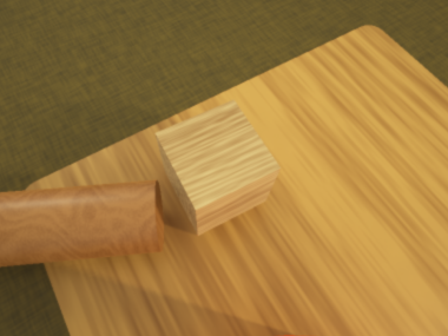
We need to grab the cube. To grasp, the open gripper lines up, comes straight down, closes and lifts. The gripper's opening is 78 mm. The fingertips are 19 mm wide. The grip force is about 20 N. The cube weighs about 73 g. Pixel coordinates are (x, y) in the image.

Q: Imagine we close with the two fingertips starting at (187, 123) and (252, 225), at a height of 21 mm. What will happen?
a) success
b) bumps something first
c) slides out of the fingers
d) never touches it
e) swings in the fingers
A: a
